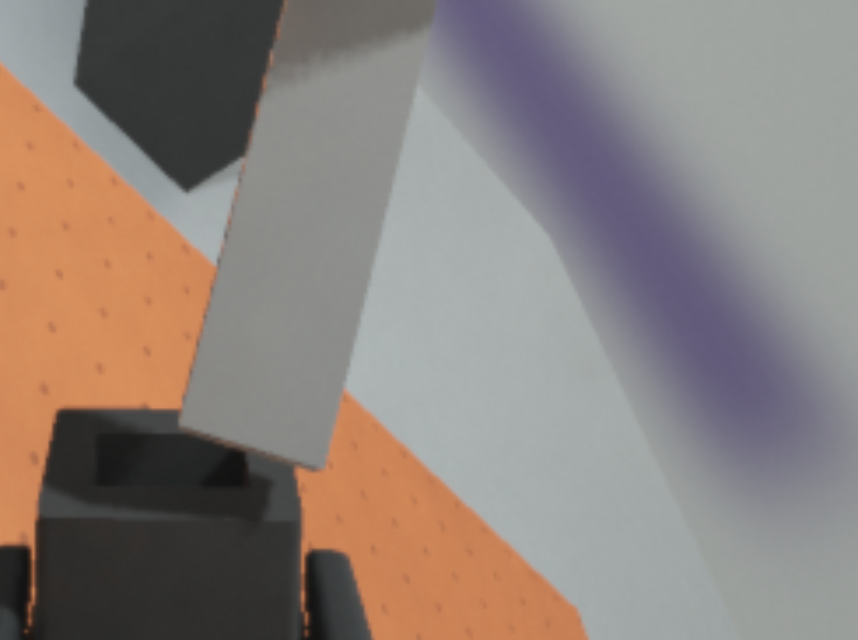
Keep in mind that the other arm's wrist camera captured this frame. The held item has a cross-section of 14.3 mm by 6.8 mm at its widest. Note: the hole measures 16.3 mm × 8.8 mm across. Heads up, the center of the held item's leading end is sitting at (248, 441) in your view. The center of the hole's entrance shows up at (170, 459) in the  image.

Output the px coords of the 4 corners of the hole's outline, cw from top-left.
(96, 433), (245, 435), (250, 487), (89, 485)
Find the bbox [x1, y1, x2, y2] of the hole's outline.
[89, 433, 250, 487]
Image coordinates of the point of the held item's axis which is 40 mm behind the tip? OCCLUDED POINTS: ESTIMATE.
(347, 44)
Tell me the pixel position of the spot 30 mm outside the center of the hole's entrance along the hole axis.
(174, 181)
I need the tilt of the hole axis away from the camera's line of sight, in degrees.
57 degrees
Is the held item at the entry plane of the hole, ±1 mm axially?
No
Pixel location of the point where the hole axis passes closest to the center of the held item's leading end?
(171, 401)
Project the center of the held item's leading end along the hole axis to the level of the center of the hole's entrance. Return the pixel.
(247, 503)
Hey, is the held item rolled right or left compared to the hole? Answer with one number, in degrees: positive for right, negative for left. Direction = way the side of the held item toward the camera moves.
-5
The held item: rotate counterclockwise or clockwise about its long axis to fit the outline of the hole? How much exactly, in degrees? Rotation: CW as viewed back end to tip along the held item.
Counterclockwise, 5 degrees
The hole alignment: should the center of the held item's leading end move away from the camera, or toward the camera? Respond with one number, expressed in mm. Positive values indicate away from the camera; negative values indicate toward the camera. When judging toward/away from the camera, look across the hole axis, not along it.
6.5
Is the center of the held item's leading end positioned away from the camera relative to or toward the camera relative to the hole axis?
Toward
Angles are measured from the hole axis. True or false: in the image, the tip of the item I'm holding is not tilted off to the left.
False
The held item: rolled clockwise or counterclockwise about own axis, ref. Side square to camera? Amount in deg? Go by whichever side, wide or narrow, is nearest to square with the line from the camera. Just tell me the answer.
Counterclockwise, 6 degrees
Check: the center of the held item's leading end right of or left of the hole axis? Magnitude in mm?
Right, 7.9 mm
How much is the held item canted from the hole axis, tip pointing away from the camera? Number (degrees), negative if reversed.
-11
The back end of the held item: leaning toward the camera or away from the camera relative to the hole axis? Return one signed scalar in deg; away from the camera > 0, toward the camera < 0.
11
